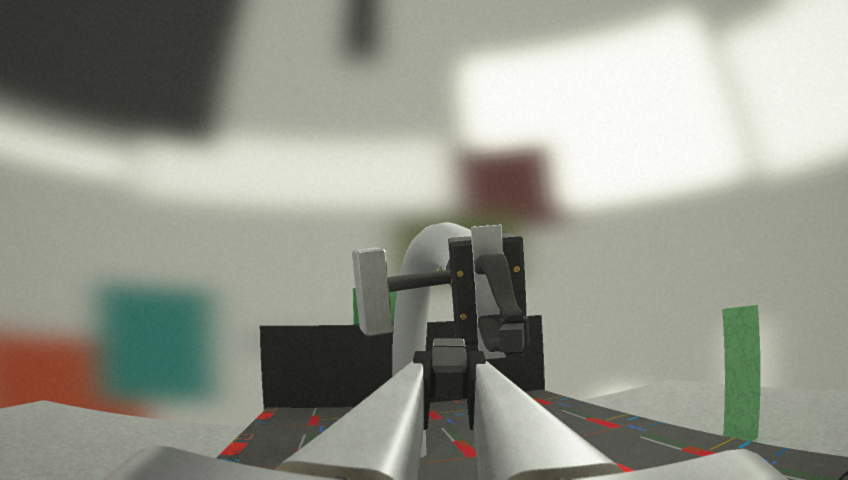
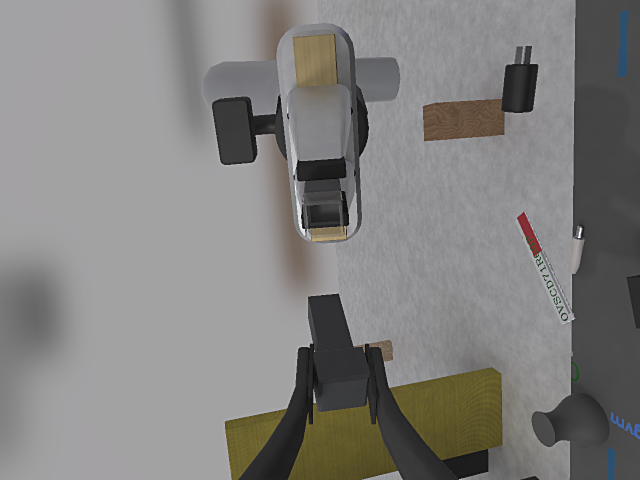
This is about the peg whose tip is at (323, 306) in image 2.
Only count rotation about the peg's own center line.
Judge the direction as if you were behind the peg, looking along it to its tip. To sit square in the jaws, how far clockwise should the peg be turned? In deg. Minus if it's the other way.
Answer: -1
